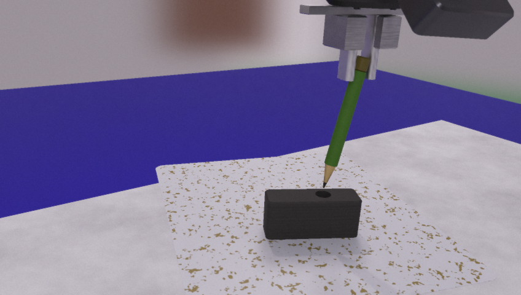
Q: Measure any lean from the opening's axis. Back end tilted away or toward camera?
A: away
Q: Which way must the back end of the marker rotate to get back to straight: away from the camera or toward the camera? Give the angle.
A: Toward the camera, 7°
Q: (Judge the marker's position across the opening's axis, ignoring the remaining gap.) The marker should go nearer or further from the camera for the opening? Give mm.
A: Further, 4.3 mm.
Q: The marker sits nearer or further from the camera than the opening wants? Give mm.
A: Nearer, 4.3 mm.
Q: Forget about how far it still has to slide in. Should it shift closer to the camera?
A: No
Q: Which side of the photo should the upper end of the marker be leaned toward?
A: The left.
